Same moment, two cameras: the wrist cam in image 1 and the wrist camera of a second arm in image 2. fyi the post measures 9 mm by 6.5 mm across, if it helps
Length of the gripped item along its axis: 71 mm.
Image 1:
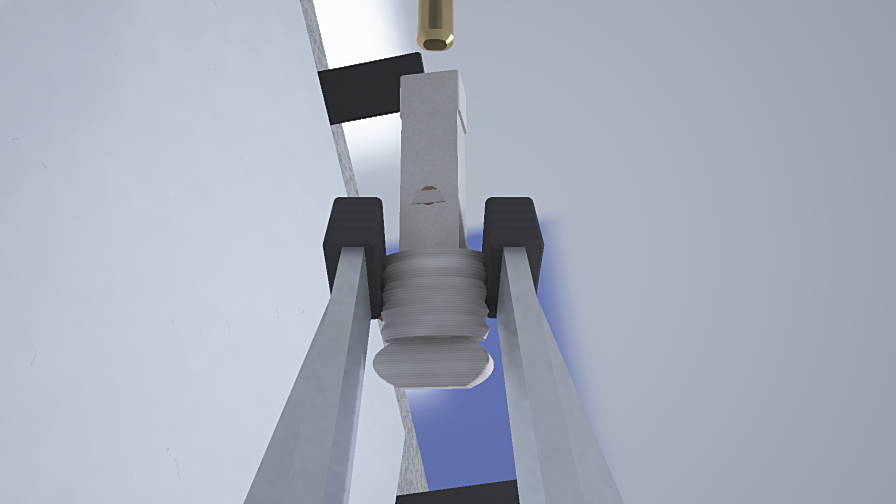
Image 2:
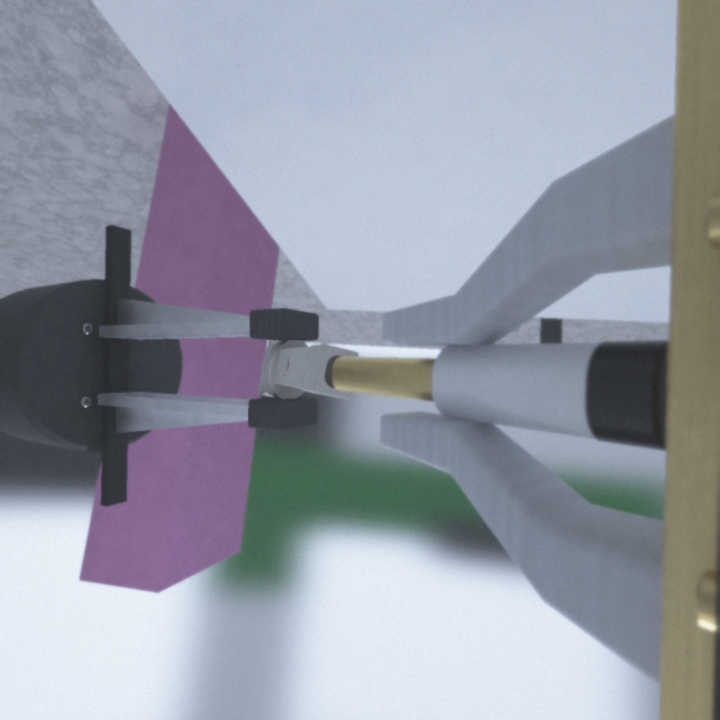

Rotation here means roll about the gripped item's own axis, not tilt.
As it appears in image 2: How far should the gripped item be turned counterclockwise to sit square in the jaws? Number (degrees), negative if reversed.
11

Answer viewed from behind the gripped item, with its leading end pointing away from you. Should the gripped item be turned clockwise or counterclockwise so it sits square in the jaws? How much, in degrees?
Clockwise, 11°
